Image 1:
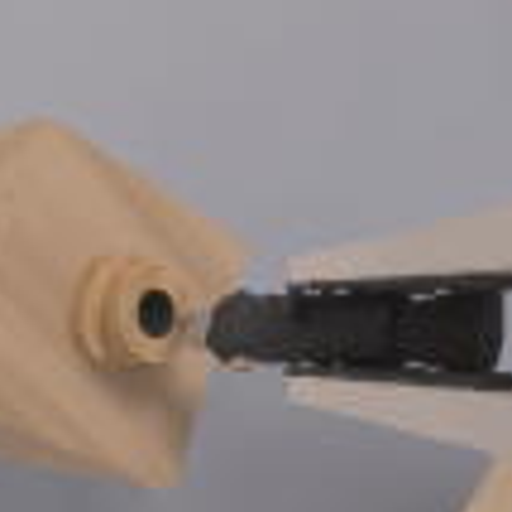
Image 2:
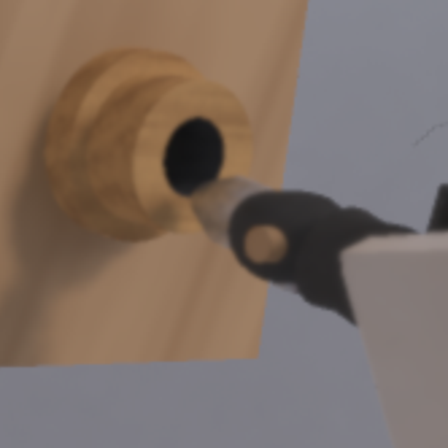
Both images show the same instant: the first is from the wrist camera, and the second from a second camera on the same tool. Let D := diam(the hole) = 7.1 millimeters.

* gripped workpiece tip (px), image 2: [203, 198]
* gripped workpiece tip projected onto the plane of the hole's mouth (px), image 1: [170, 328]
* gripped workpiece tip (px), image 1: [183, 328]
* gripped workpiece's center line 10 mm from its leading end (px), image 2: [290, 236]

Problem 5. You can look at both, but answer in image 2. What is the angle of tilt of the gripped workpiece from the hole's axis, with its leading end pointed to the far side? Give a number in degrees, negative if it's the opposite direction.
-5

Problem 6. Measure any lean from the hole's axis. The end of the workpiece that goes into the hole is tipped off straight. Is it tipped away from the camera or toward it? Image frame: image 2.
toward
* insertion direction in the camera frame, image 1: [-0.67, -0.01, 0.74]
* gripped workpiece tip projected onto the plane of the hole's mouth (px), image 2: [181, 193]

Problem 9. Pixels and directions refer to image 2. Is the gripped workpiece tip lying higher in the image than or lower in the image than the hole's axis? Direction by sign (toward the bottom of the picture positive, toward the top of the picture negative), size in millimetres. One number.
3.4

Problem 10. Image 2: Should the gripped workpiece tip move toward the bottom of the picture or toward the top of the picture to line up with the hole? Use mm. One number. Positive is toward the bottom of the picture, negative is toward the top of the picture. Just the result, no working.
-3.4
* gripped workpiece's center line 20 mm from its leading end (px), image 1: [298, 329]
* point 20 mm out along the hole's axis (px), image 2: [369, 194]
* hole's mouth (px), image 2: [194, 157]
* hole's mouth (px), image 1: [156, 313]

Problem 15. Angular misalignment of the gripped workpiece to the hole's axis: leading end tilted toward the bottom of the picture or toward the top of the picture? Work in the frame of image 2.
up

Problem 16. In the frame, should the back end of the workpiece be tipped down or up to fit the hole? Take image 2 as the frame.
up

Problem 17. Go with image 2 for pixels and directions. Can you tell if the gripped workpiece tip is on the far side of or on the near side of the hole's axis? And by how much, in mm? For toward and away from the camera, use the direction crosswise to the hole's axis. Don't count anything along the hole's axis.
near side, 0.5 mm

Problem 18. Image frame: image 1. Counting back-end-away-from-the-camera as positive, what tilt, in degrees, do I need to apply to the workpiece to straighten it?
-9 degrees

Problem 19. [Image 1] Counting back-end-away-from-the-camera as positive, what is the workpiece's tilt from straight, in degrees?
9 degrees

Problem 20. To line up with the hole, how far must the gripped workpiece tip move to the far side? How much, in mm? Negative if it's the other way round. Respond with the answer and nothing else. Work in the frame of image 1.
-2.6

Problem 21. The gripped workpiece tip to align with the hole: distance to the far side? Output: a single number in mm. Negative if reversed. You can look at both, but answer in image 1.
-2.6

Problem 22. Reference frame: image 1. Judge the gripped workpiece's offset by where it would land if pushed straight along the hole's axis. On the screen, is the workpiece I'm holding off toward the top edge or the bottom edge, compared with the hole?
bottom

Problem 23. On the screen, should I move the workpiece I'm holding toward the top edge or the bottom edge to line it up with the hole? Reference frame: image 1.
top
